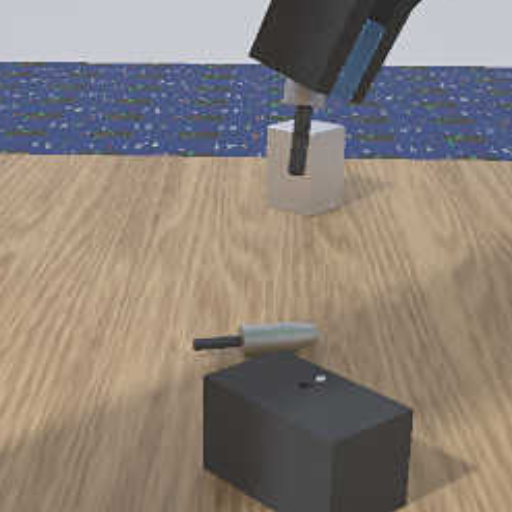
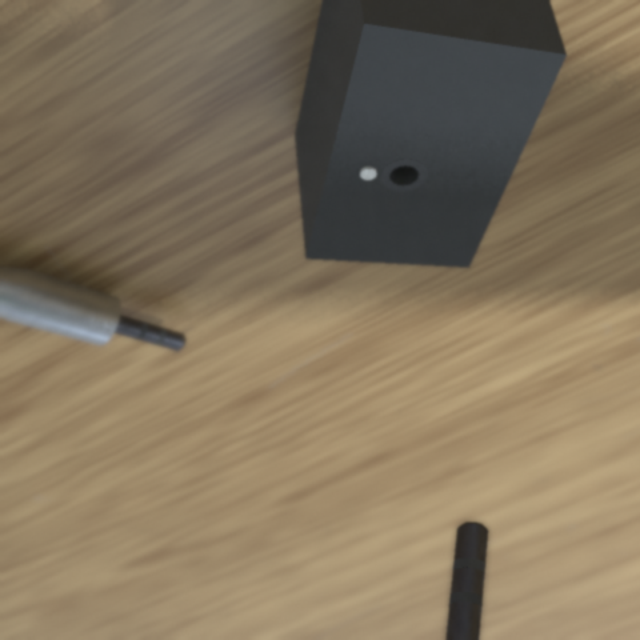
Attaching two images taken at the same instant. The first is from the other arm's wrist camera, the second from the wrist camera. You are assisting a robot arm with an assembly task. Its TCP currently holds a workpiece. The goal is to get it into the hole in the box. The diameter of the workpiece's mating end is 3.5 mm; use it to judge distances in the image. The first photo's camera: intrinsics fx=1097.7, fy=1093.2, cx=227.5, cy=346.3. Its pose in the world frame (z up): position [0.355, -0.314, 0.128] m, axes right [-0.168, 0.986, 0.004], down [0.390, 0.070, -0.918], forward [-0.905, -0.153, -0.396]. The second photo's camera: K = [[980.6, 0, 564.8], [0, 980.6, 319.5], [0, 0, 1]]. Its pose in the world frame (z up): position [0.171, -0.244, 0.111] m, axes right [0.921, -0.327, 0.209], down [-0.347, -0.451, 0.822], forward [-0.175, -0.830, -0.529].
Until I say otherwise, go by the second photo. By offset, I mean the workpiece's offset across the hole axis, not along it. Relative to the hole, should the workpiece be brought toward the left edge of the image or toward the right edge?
It should be brought toward the left edge.

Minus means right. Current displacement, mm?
-1.2 mm

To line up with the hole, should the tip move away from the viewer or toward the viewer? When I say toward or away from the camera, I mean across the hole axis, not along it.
Toward

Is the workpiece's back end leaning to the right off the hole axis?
No

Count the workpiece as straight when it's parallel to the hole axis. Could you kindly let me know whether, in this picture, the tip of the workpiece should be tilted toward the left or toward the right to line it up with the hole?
The tip should be tilted toward the left.
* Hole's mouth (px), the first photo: [305, 385]
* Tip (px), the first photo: [295, 175]
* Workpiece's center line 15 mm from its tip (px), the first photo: [305, 100]
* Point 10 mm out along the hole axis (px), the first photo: [307, 344]
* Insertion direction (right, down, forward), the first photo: [0.00, 0.92, 0.40]
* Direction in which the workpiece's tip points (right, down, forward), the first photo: [-0.12, 0.98, 0.18]
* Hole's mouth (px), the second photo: [404, 175]
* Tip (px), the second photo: [473, 525]
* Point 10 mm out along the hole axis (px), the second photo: [414, 235]
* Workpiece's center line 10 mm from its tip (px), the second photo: [464, 619]
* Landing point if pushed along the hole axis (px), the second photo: [416, 191]
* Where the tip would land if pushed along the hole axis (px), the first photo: [289, 384]

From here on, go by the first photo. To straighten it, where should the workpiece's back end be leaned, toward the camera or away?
It should be leaned toward the camera.

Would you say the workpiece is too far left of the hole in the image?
Yes

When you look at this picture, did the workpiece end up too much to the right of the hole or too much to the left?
left
